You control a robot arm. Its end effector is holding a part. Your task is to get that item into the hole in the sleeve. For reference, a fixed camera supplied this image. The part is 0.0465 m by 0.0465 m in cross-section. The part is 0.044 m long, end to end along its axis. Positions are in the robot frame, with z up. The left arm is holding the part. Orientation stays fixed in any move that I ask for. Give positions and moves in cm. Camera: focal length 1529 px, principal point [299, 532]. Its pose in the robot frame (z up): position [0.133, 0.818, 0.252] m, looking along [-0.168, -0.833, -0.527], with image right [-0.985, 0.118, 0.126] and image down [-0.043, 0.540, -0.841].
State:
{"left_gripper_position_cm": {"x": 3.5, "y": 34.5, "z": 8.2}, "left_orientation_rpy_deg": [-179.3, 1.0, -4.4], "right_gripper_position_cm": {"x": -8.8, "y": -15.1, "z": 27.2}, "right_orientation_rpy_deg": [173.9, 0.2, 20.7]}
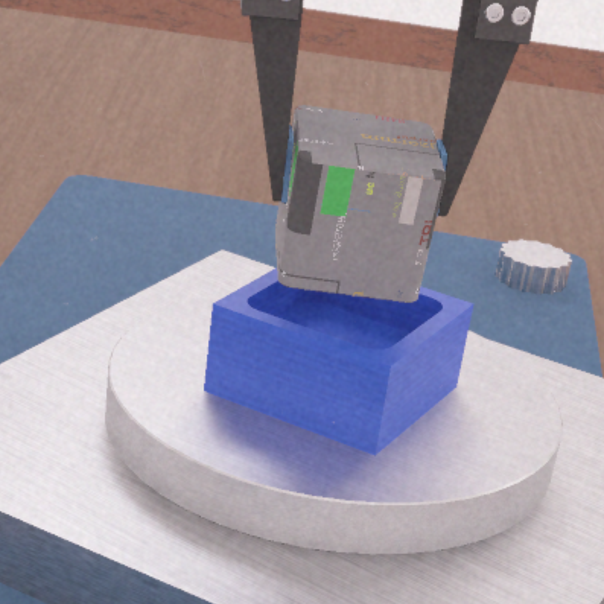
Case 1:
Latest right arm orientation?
[173.9, 0.2, 20.7]

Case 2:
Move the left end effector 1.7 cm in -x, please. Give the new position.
{"x": 1.8, "y": 34.5, "z": 8.2}
